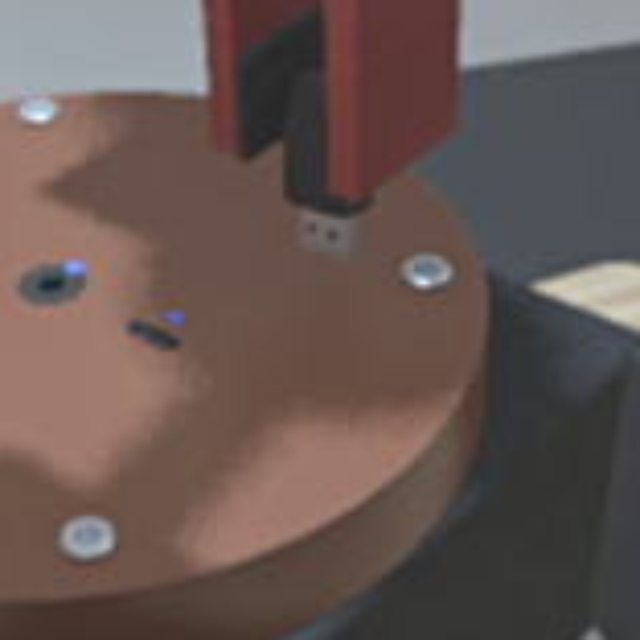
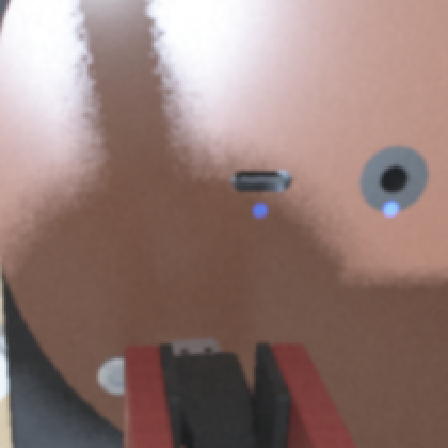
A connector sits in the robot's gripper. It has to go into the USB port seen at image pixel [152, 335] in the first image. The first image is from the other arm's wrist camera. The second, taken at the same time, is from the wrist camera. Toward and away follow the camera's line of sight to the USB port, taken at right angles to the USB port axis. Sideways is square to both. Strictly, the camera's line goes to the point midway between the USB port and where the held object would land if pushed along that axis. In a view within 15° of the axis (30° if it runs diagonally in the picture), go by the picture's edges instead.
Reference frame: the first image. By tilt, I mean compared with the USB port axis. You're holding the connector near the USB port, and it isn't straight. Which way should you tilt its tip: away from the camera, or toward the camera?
away
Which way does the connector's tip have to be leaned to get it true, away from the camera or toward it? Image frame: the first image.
Away
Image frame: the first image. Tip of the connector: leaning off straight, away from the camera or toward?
Toward
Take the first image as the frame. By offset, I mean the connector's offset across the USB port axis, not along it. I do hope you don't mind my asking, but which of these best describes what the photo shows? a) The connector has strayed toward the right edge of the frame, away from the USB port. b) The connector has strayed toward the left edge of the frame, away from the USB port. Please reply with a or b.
a
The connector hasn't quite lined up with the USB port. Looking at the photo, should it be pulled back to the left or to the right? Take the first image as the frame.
It should be pulled back to the left.
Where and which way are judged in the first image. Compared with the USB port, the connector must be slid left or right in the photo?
Left
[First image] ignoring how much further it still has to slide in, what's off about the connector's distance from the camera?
it's too far
